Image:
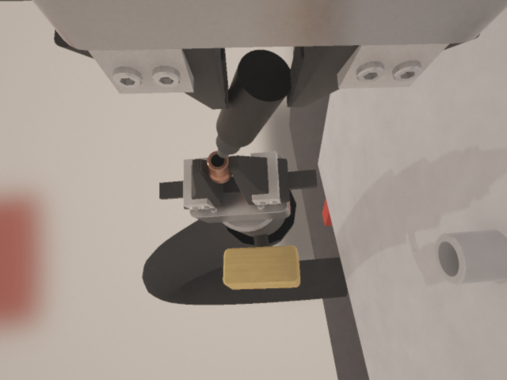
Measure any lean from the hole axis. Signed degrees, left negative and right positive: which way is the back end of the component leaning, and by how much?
+13.4°
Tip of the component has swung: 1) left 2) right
1
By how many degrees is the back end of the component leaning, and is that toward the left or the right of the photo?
13.4°, toward the right.
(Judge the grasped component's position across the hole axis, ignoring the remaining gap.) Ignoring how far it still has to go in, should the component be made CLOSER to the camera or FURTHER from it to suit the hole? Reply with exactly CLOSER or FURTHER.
CLOSER
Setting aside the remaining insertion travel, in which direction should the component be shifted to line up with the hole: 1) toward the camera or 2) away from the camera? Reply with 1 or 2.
1
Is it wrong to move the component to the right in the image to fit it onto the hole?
Yes
